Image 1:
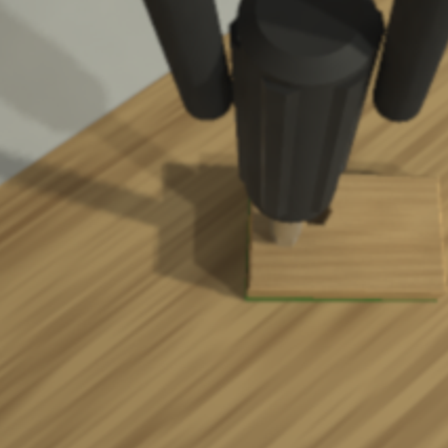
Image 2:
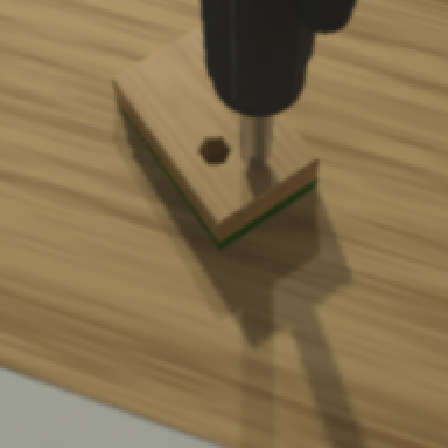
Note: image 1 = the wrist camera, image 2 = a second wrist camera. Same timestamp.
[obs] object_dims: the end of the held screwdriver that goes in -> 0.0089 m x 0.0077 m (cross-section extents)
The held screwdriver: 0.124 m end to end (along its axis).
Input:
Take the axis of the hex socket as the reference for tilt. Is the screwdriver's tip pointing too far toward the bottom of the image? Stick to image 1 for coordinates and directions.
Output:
Yes

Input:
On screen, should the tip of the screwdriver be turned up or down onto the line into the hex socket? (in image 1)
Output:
up

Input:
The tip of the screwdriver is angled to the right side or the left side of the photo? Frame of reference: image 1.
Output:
It is angled to the right side.

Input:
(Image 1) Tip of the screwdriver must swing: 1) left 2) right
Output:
1

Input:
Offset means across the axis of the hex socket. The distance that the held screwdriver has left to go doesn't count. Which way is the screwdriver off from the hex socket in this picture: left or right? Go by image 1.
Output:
left

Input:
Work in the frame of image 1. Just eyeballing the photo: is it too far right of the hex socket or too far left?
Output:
It's too far left.

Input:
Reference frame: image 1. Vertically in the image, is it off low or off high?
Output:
Low
